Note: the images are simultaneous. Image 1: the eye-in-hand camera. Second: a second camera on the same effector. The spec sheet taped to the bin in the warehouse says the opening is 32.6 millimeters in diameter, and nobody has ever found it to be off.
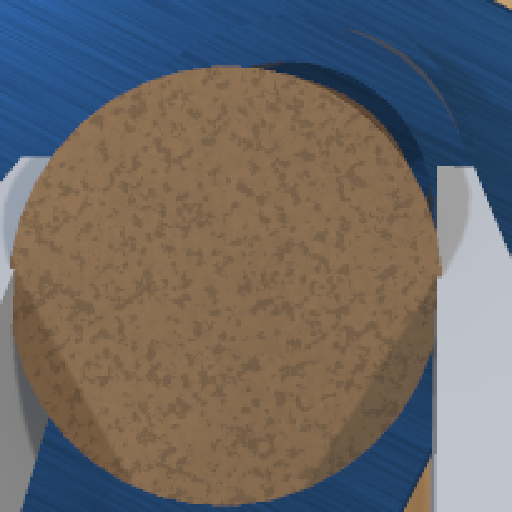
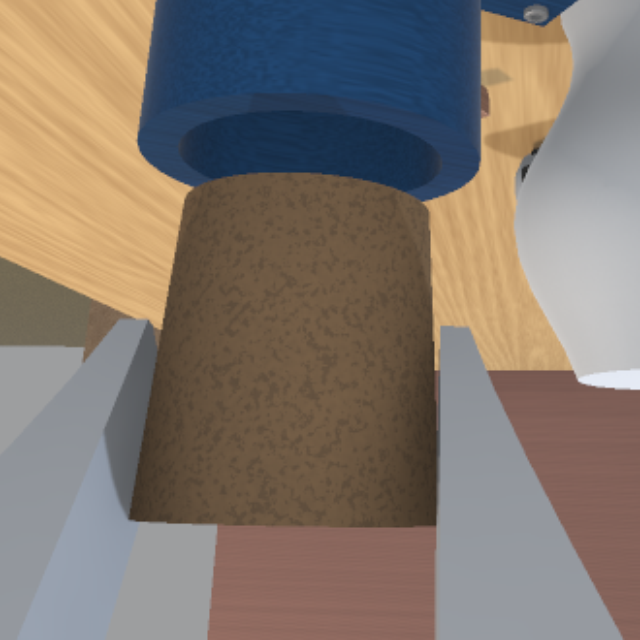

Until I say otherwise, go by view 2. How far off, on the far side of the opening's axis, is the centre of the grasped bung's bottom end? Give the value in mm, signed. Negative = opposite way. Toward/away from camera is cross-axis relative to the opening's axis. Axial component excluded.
-0.3
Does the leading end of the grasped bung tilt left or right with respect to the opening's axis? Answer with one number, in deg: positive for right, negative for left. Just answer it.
0.0
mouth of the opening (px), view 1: (286, 207)
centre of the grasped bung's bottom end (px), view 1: (279, 218)
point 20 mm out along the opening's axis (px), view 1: (263, 235)
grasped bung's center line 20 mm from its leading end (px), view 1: (253, 249)
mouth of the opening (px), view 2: (312, 161)
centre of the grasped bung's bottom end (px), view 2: (308, 212)
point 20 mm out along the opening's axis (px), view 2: (301, 321)
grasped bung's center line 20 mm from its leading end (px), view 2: (297, 378)
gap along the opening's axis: 6.7 mm
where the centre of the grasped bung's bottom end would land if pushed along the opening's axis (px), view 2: (312, 160)
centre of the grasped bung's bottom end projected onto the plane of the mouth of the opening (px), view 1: (286, 209)
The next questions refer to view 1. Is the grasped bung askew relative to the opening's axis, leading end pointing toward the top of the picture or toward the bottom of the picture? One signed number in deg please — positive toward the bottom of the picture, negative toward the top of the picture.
0.0
